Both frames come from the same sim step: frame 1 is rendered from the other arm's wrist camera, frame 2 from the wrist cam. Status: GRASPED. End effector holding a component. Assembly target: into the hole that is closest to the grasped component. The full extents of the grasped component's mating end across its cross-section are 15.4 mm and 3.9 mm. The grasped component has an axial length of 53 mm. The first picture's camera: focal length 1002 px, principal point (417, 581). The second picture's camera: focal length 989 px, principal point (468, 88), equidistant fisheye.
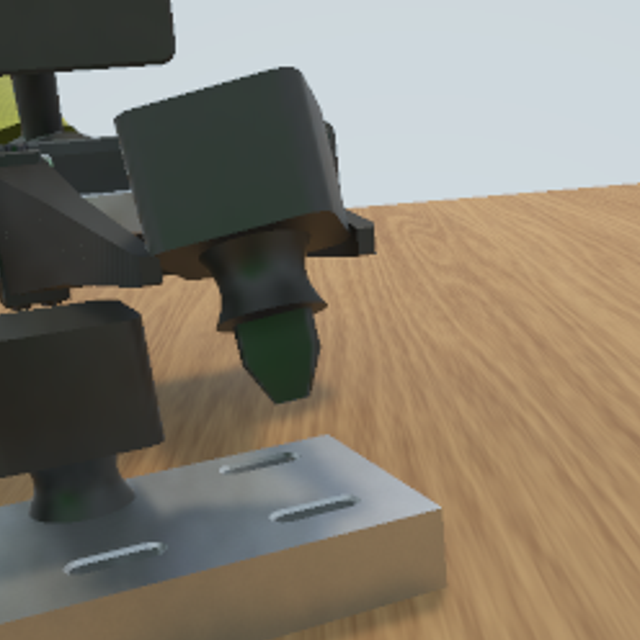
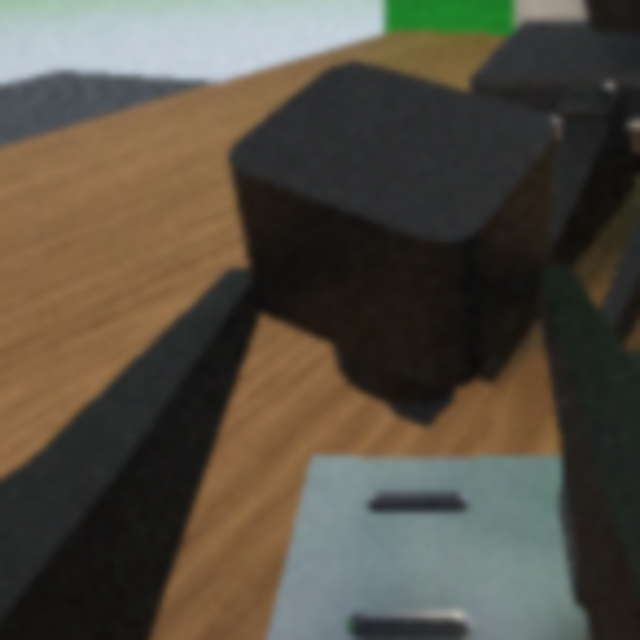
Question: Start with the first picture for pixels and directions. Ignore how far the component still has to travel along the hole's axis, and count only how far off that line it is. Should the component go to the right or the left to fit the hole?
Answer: It should go to the right.

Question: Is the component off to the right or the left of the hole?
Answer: It's off to the left.

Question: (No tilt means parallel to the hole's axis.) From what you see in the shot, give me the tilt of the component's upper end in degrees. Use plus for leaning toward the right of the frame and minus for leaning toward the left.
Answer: -7°

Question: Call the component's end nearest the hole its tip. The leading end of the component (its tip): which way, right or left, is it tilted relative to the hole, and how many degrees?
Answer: Right, 7°

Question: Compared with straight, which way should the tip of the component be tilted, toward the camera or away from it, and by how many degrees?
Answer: Away from the camera, 21°

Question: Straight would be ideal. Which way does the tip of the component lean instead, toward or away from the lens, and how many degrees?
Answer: Toward the lens, 21°

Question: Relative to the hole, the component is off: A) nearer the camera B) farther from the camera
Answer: B

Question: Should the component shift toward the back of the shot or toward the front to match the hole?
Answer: Toward the front

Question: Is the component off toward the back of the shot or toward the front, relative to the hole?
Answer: Toward the back
